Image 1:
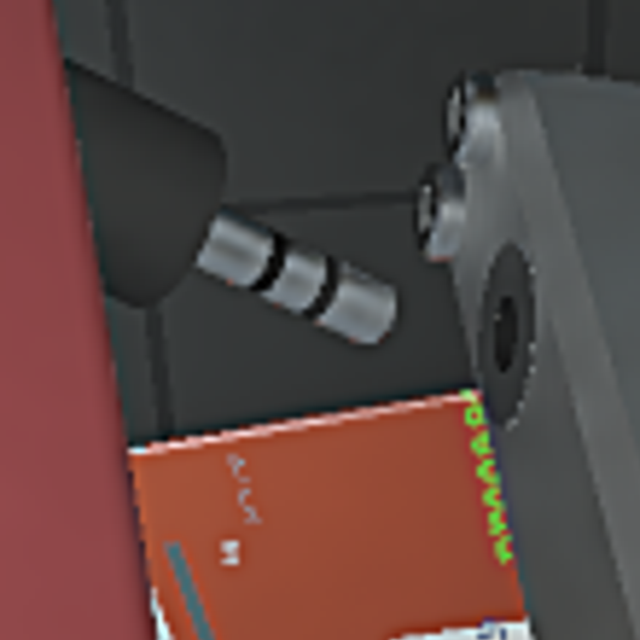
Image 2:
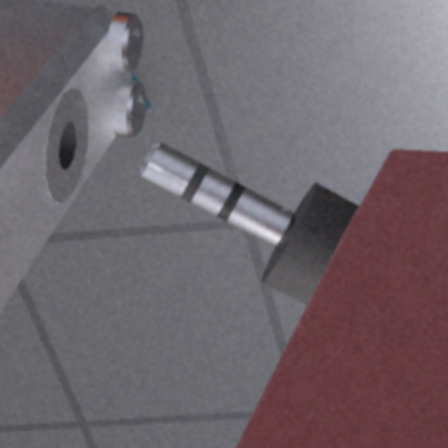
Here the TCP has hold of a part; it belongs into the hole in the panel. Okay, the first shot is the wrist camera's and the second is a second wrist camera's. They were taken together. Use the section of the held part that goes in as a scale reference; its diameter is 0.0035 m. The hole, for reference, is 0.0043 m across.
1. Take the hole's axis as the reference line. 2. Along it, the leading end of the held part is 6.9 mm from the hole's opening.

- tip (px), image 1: (382, 317)
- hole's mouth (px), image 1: (506, 334)
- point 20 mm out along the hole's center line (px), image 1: (146, 291)
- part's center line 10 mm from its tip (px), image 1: (233, 246)
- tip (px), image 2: (146, 156)
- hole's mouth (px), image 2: (67, 145)
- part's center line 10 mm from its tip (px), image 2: (249, 210)
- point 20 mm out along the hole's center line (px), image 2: (295, 176)
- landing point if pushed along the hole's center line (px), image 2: (67, 146)
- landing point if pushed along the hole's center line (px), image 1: (506, 332)
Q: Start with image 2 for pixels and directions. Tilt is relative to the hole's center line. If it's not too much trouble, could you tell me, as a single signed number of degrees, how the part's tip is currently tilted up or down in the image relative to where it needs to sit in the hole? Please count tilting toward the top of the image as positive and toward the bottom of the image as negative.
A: +21°
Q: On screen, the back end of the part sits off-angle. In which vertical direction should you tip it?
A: Up
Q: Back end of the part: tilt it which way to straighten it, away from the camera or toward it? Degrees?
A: Toward the camera, 13°
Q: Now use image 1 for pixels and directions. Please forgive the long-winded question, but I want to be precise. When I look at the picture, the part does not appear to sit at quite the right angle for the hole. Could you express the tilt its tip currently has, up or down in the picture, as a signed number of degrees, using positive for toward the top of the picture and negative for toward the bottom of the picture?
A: -16°
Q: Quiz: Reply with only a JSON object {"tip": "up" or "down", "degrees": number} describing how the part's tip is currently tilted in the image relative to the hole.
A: {"tip": "down", "degrees": 16}
